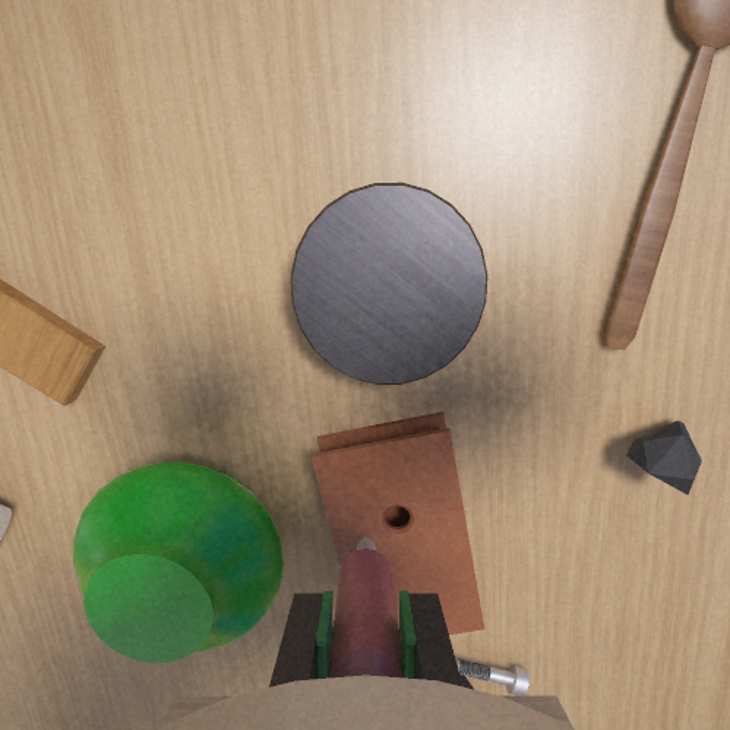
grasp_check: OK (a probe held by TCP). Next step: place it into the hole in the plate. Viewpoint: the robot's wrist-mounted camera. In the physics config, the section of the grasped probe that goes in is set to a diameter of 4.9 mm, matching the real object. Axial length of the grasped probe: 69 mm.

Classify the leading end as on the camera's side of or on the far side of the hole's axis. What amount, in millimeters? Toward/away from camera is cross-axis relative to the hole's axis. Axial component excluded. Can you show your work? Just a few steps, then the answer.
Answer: Leading end at [366, 537], hole at [397, 519]
Gap along the axis ≈ 5.0 mm
Pushed straight in, it lands at [366, 529]
Its miss has a component of 9.2 px away from the camera
Scale that way ≈ 3.11 px/mm
Offset = 9.2 / 3.11 = 3.0 mm
Answer: 3.0 mm to the far side

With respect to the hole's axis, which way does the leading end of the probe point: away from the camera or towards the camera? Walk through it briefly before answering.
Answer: Leading end at [366, 537]
50 mm back along its center line: [366, 632]
If it were straight, that would be at [360, 665]
The difference has a component of 31.6 px towards the camera
At about 4.23 px/mm, that's 31.6 / 4.23 = 7.5 mm
Its tail end leans asin(7.5 / 50) = 9° that way, so its leading end points away from the camera
Answer: away

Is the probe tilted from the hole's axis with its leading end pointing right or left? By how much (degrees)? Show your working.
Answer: Leading end at [366, 537]
50 mm back along its center line: [366, 632]
If it were straight, that would be at [360, 665]
The difference has a component of 6.3 px right
At about 5.15 px/mm, that's 6.3 / 5.15 = 1.2 mm
Its tail end leans asin(1.2 / 50) = 1° that way, so its leading end points left
Answer: 1 degree left
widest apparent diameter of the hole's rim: 26 px
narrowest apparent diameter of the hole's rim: 23 px
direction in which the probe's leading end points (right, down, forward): [0.00, -0.18, 0.98]
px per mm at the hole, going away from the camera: 3.1
